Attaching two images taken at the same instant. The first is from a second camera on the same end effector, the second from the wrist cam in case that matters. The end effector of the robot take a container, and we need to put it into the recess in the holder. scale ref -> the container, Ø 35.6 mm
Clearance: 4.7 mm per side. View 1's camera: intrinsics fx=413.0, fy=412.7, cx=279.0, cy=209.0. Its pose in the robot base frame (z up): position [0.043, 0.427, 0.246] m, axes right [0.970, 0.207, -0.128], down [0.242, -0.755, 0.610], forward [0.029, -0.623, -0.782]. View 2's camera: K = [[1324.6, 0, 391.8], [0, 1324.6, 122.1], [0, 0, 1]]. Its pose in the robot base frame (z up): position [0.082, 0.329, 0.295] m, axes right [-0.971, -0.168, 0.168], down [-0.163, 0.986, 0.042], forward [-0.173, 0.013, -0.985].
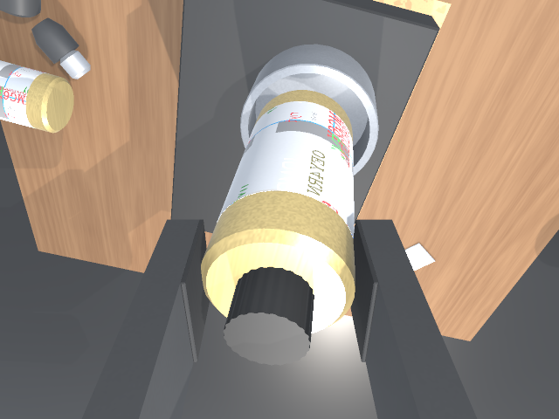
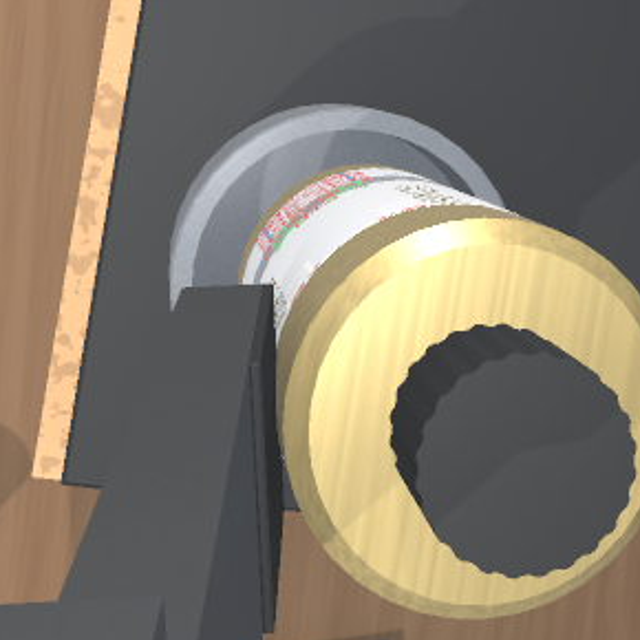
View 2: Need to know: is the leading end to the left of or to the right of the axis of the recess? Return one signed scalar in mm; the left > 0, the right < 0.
-2
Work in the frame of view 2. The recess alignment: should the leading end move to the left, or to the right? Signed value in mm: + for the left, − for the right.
2
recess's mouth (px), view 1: [307, 133]
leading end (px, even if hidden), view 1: [303, 134]
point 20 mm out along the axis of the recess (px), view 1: [303, 161]
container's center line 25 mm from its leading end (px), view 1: [296, 171]
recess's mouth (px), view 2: [349, 285]
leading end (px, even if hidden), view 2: [361, 287]
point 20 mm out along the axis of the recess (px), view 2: [370, 310]
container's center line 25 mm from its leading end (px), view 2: [391, 318]
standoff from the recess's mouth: 1 mm
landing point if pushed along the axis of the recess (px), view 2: [360, 285]
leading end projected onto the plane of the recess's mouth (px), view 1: [303, 132]
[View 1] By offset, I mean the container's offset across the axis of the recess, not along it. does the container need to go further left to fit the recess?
no
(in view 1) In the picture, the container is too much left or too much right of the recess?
Too much left
